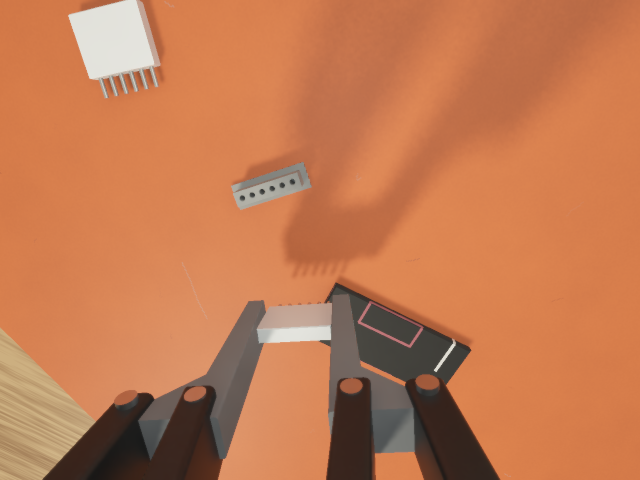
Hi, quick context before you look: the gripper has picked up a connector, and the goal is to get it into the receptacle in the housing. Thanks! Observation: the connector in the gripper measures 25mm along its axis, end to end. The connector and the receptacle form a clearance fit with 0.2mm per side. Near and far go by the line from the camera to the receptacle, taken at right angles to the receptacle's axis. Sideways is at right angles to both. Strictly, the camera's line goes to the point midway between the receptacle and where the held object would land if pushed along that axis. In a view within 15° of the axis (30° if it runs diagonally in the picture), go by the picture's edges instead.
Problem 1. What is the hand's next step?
Tilt the connector's back end 4° right and 5° to the far side, pivoting on its leading end. Roll it 12° counterclockwise, as seen from its back end. Move the connector 27 mm left and 32 mm to the near side. Then slide it straight in.
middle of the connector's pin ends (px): (304, 304)
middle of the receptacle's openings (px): (267, 190)
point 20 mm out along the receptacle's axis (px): (253, 202)
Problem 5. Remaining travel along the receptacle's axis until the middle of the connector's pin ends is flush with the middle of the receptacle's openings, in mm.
Unclear when looking along the axis: about 0 to 7 mm. A look from the side would settle it.
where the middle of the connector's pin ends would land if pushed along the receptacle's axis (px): (304, 303)
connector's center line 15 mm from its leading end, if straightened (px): (300, 325)
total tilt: 6°
